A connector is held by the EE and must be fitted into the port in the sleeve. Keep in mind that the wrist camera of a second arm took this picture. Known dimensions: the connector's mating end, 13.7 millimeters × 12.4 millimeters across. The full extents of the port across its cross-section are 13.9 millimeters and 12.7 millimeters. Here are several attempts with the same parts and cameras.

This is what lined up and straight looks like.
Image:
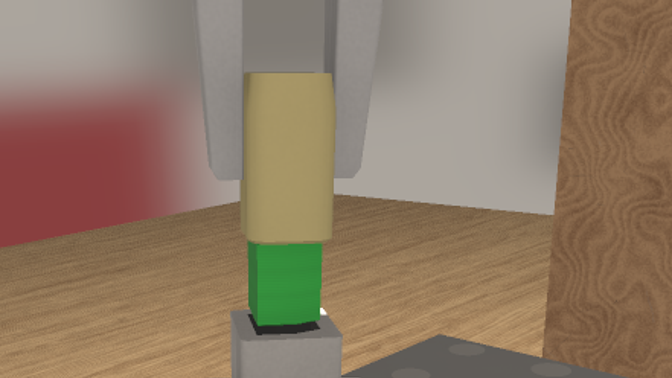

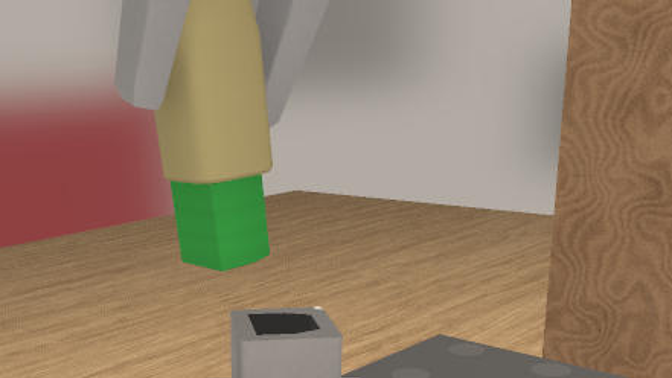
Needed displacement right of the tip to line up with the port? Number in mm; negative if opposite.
10.6
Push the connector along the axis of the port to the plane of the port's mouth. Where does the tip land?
(229, 325)

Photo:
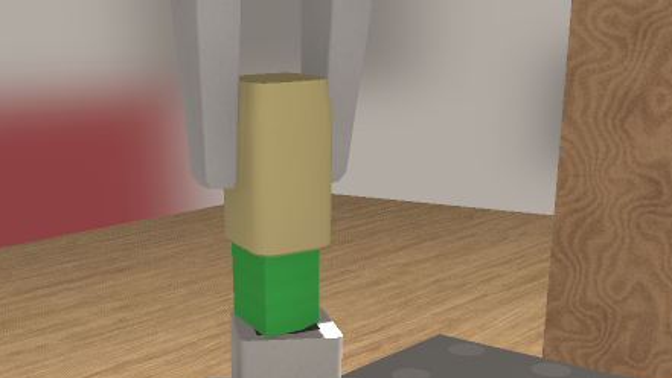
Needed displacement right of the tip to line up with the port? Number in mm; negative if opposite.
1.1
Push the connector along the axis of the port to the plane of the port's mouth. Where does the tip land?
(278, 325)
